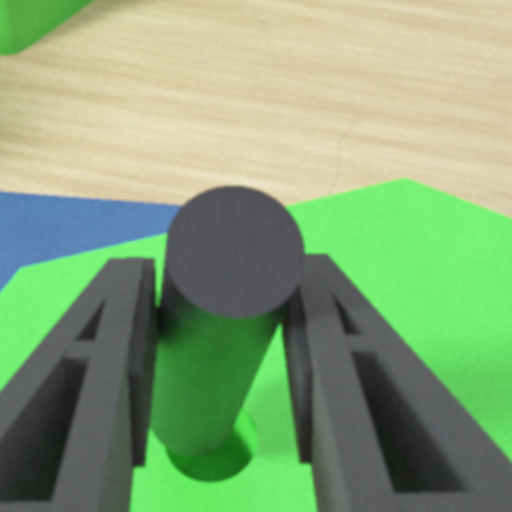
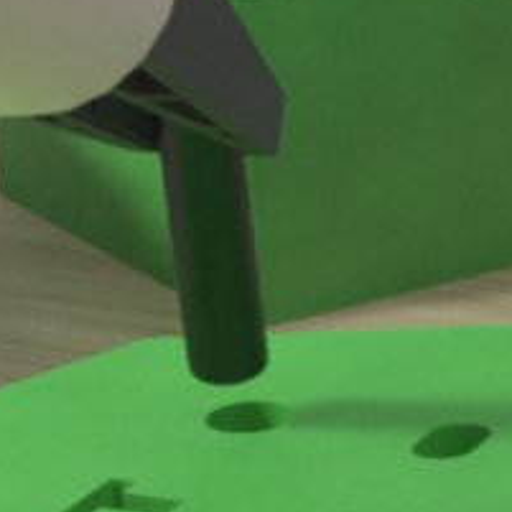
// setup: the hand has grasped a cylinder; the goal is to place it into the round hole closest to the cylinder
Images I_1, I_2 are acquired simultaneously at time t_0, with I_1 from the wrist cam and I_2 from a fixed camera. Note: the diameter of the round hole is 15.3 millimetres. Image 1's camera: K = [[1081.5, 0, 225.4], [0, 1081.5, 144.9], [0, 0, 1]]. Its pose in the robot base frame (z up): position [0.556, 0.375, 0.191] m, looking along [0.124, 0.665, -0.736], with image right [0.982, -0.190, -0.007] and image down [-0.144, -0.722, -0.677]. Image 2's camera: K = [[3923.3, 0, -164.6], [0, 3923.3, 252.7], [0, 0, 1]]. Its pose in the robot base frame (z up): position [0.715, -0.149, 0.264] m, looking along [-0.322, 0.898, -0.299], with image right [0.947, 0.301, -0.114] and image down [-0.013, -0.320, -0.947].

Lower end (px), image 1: (191, 410)
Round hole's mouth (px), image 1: (210, 438)
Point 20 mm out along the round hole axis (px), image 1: (208, 373)
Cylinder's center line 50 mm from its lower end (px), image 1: (219, 309)
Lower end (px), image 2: (228, 361)
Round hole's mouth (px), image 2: (249, 417)
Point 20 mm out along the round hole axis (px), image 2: (239, 305)
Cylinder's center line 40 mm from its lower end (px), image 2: (203, 164)
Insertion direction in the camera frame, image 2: [0.11, 0.95, 0.30]
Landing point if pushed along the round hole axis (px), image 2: (233, 417)
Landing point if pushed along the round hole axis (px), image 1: (193, 441)

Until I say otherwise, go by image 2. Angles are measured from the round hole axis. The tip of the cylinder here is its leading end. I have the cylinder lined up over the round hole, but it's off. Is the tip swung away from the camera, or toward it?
Away from the camera.

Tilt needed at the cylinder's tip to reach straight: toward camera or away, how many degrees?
Toward, 17°

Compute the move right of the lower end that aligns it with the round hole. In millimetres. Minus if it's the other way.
2.7

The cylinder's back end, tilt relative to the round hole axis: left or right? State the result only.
Left

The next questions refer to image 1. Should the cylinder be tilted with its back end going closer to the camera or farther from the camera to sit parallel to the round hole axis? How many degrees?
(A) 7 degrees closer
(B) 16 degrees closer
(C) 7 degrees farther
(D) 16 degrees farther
D

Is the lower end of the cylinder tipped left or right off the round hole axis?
Left

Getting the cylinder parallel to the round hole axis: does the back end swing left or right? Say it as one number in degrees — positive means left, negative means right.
5
